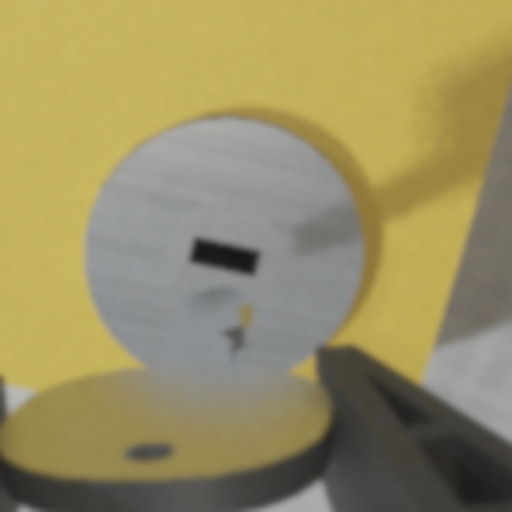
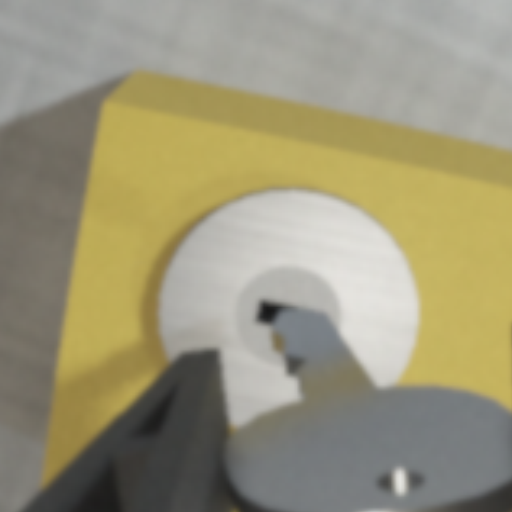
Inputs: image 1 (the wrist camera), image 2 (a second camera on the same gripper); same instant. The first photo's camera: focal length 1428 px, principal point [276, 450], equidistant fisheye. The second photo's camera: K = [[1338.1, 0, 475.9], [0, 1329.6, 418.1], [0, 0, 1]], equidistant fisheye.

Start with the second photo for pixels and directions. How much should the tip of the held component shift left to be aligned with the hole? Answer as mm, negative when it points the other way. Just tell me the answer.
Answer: 0.4

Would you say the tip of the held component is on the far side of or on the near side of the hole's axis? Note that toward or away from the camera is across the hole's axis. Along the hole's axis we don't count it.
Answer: Near side

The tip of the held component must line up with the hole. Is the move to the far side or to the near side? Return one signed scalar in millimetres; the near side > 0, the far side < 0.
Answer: -2.5

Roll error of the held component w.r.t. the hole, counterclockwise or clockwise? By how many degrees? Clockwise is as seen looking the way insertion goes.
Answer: Counterclockwise, 17.4°

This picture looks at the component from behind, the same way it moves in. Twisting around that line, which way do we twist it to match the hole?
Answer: Clockwise.
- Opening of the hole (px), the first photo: [224, 256]
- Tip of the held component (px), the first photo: [226, 298]
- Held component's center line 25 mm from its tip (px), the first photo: [194, 371]
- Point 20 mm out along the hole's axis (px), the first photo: [241, 305]
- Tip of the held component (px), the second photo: [291, 319]
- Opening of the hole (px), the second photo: [288, 317]
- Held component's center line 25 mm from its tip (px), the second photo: [337, 395]
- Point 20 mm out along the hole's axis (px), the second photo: [285, 372]
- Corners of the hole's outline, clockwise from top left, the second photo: [259, 298], [322, 311], [317, 335], [254, 322]
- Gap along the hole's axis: 8.8 mm
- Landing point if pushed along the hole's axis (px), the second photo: [292, 297]
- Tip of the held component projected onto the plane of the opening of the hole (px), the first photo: [219, 277]

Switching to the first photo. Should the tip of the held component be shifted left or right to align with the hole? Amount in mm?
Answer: Right, 1.3 mm

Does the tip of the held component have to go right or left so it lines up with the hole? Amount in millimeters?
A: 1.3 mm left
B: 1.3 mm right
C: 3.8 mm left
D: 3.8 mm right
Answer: B
